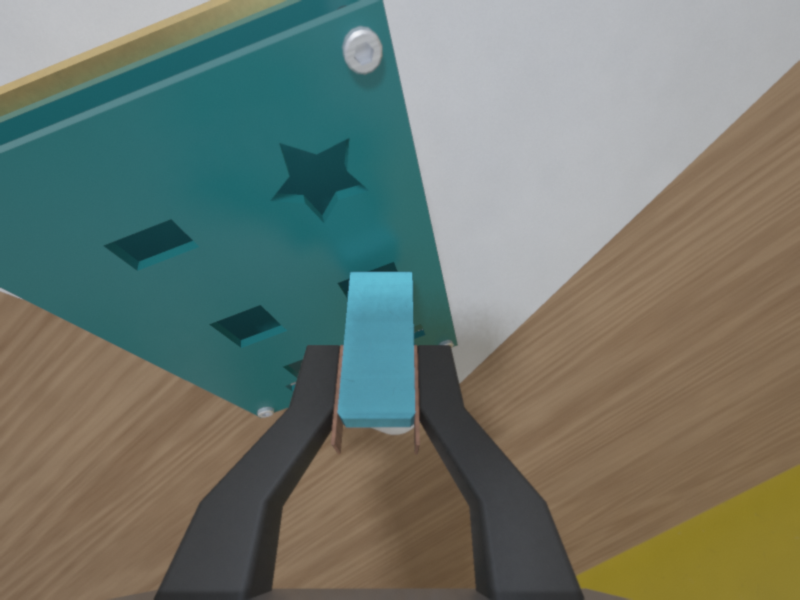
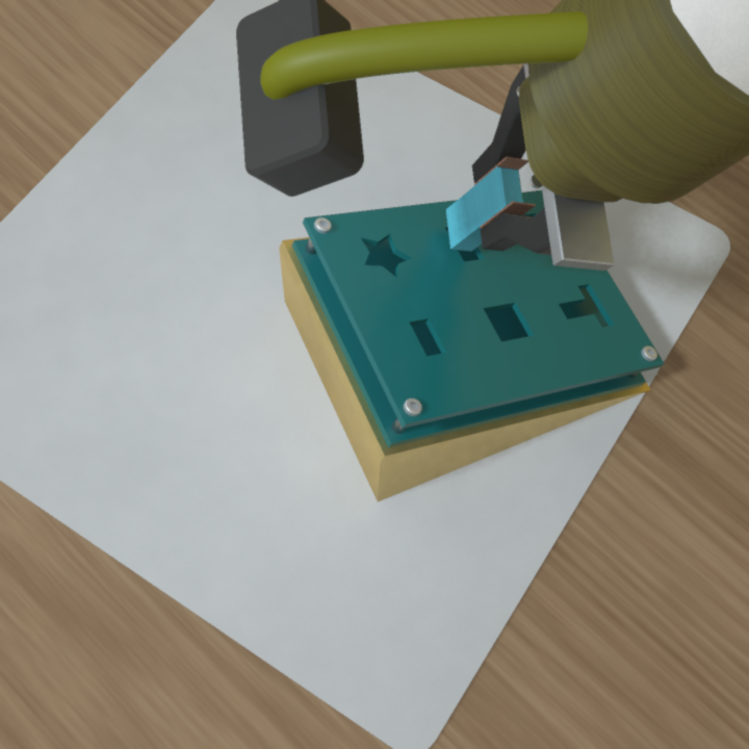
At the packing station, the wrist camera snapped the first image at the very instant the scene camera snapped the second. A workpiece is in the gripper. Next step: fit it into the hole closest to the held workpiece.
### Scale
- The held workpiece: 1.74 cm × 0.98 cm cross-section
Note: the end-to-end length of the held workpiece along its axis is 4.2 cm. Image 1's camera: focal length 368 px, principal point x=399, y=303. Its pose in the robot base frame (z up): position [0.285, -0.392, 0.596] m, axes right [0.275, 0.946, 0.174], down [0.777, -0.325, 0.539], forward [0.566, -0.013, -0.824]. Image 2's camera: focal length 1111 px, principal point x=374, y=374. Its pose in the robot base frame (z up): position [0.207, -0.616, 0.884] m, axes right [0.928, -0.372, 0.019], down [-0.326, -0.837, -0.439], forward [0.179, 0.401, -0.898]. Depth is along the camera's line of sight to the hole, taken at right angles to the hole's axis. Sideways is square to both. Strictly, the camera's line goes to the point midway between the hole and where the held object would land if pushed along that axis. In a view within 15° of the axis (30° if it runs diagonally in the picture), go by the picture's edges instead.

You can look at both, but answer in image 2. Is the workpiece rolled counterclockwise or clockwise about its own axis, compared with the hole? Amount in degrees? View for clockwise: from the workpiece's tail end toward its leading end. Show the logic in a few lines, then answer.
Across its leading end, its midline runs from x=455, y=214 to x=459, y=248
Matched to the hole, that would run from x=451, y=214 to x=463, y=248
So it's rolled about 13° clockwise
Final answer: clockwise, 13°
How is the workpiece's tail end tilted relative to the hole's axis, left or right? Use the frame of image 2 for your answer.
right
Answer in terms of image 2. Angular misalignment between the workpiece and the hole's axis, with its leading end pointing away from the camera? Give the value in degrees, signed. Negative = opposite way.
+11
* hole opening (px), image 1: x=370, y=282
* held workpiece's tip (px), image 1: x=382, y=280
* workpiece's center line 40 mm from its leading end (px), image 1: x=377, y=416
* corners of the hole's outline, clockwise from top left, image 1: x=337, y=283, x=393, y=261, x=401, y=281, x=349, y=301
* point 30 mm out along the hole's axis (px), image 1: x=396, y=367
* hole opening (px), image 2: x=464, y=243
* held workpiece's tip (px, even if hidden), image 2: x=457, y=231
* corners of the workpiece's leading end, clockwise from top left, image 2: x=447, y=213, x=463, y=215, x=468, y=249, x=451, y=248
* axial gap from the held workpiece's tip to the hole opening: 3.6 mm
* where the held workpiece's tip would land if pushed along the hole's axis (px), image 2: x=454, y=236
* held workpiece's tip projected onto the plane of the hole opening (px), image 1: x=379, y=271
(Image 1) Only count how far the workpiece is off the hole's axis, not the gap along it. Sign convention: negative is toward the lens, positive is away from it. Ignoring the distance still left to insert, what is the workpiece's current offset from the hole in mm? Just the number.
-3.8
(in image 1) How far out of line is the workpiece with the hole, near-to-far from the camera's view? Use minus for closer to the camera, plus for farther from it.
-3.8 mm
